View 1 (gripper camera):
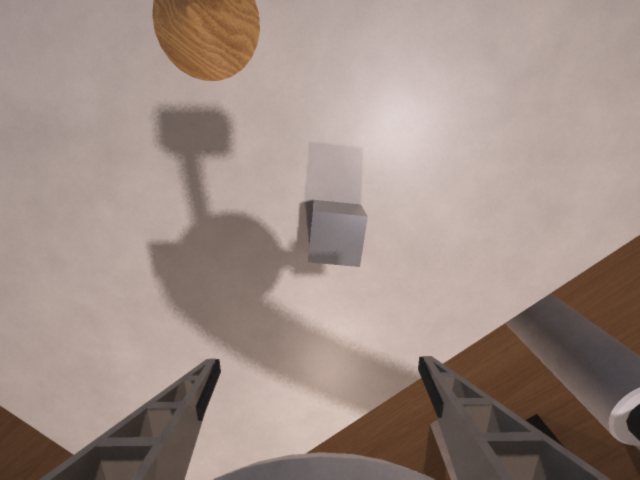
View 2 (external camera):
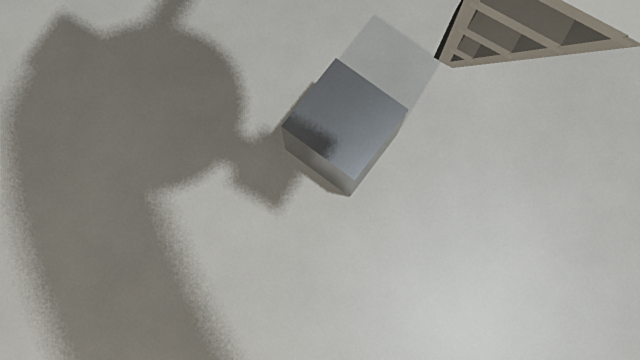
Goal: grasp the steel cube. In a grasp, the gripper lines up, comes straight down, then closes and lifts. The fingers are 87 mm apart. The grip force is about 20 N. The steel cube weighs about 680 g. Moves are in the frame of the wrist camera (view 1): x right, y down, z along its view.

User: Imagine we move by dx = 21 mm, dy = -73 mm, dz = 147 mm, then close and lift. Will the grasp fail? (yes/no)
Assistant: no

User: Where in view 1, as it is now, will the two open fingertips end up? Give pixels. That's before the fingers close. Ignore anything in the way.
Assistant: (294, 219) and (392, 218)

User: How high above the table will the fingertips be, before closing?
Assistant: 19 mm
